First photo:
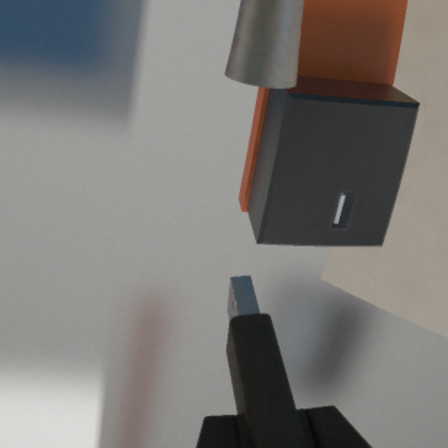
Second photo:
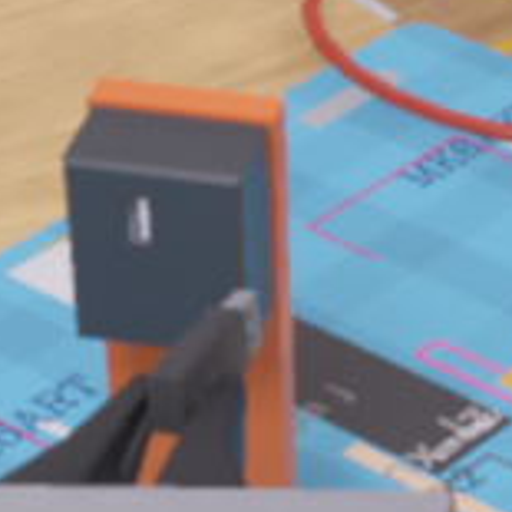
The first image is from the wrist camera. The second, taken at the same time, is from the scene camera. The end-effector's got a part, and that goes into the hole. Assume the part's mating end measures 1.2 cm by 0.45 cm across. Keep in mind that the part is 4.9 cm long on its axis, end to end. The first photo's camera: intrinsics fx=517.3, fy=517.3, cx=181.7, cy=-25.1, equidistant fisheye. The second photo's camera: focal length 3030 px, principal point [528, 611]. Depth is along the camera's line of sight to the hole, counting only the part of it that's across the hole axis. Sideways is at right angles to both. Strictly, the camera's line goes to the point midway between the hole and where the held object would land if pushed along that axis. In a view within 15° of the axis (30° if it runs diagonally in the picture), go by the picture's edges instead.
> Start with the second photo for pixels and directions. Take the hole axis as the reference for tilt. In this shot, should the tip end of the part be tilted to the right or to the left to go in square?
It should be tilted to the left.

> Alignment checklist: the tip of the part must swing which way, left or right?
left

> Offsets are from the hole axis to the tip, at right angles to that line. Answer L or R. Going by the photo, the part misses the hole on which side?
R

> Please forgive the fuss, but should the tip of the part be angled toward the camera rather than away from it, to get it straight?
Yes

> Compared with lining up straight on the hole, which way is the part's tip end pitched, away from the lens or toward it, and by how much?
Away from the lens, 8°

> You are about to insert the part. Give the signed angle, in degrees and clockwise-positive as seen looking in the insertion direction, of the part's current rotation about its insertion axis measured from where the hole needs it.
-8°

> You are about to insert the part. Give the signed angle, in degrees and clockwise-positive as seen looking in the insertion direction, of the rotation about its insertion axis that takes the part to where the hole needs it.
+8°

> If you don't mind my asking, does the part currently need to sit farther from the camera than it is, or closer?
farther
